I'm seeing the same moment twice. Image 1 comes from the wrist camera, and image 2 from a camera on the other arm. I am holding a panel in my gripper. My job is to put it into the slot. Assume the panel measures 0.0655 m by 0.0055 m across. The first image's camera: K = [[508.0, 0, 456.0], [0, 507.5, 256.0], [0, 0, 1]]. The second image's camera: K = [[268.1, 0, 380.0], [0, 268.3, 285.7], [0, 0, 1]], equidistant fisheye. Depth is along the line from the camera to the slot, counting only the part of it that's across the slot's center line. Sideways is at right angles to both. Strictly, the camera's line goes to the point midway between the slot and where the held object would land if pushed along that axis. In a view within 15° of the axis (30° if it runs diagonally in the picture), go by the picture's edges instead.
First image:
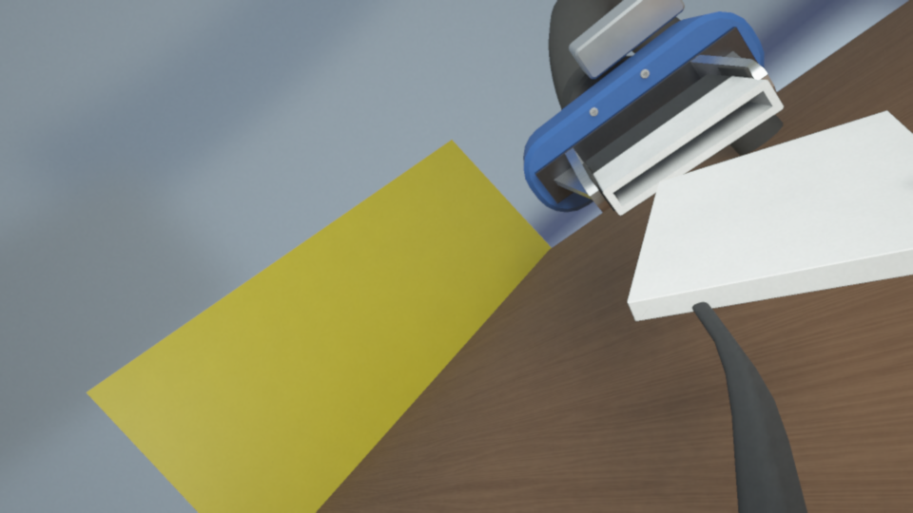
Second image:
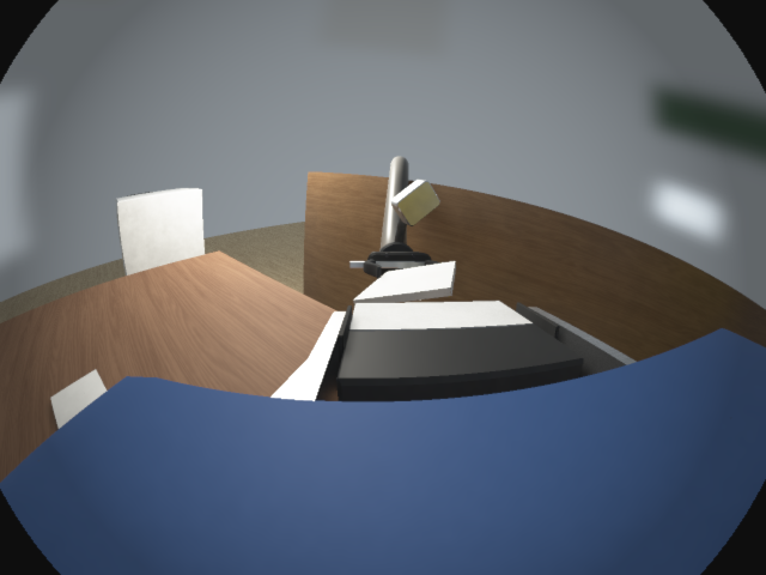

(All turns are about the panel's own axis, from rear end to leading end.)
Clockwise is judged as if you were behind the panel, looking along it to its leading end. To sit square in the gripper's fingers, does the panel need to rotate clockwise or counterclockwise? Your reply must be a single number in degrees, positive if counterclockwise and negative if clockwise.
13.8
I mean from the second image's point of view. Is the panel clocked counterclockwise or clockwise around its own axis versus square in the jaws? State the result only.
Counterclockwise
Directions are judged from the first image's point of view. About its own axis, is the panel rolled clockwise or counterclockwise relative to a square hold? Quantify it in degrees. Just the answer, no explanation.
Clockwise, 13.8°
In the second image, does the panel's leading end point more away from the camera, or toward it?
Toward
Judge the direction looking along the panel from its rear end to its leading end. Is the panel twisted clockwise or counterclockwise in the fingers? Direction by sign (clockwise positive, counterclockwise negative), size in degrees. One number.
13.8
